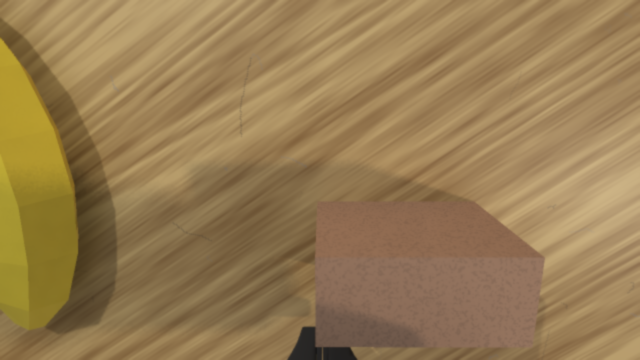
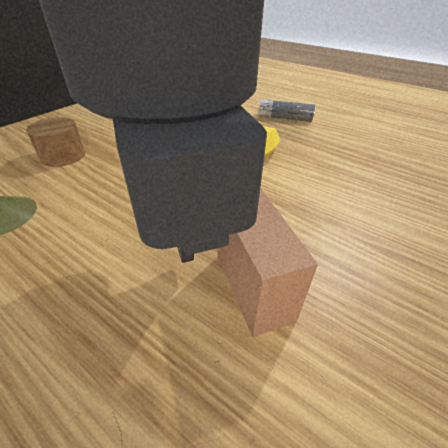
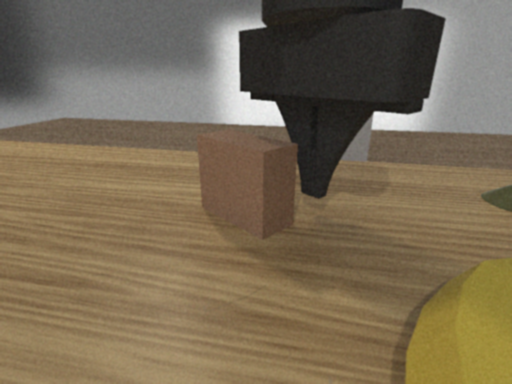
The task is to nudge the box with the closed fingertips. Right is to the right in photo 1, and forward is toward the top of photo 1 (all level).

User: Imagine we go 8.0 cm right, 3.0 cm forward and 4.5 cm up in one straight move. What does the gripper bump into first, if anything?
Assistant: The box
